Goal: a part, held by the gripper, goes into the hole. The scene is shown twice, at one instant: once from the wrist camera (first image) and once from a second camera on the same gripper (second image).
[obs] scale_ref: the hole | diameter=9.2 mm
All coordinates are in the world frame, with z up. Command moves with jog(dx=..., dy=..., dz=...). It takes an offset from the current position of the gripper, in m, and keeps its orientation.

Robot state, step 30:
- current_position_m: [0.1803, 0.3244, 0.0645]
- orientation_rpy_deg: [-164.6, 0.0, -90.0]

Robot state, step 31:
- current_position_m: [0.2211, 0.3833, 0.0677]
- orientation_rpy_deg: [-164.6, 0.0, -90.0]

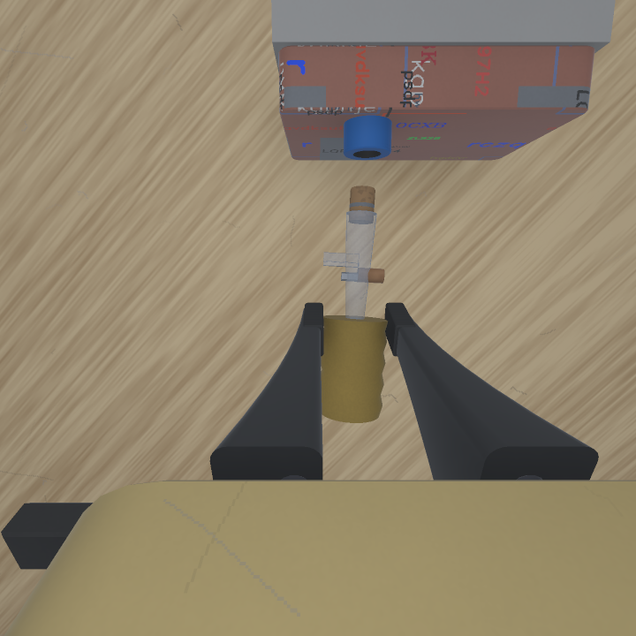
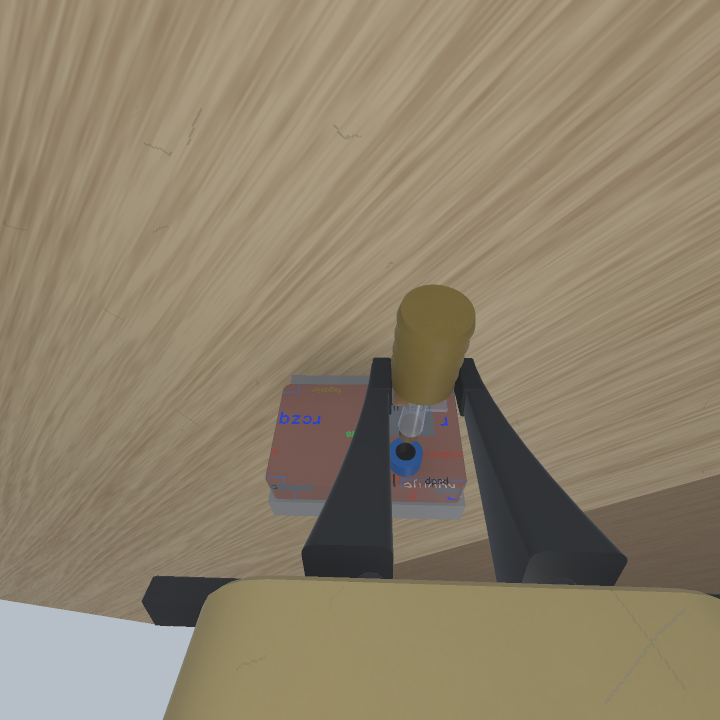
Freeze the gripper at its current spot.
jog(dx=0.0000, dy=0.0000, dz=0.0000)
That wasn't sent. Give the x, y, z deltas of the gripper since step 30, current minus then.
[0.0408, 0.0589, 0.0032]
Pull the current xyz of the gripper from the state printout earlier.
[0.2211, 0.3833, 0.0677]
